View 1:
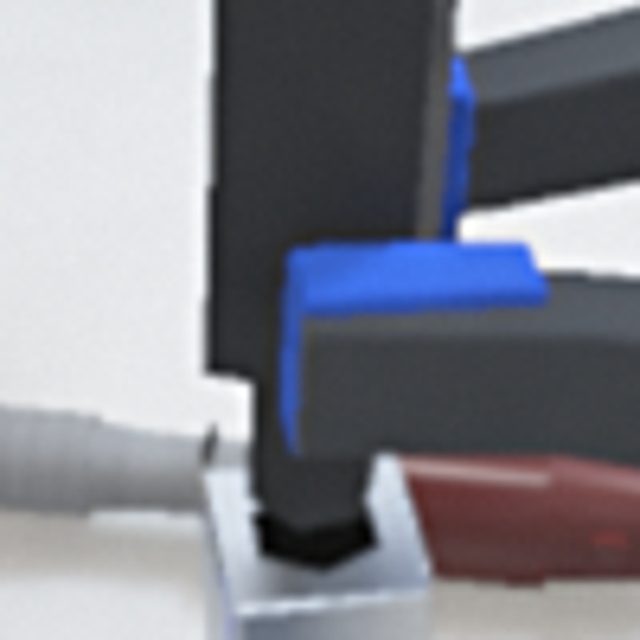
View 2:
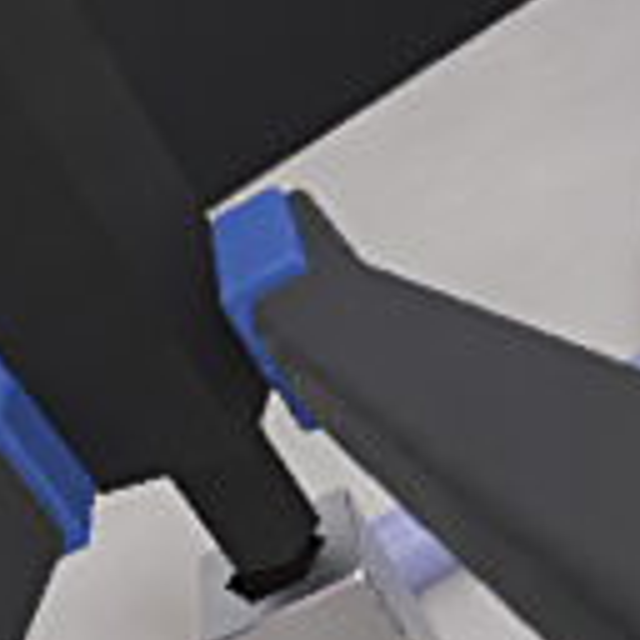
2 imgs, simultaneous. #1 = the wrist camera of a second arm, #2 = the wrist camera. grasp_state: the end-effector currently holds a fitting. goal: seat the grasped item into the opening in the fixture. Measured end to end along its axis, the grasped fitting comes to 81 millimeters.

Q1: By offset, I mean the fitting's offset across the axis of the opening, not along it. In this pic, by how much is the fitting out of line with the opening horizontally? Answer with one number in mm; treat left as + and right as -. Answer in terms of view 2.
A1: -1.5 mm
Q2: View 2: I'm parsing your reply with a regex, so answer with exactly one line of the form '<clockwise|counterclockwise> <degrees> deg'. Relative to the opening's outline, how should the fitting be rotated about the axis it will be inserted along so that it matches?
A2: counterclockwise 19 deg
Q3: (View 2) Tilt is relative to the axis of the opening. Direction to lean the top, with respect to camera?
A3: Away from the camera.
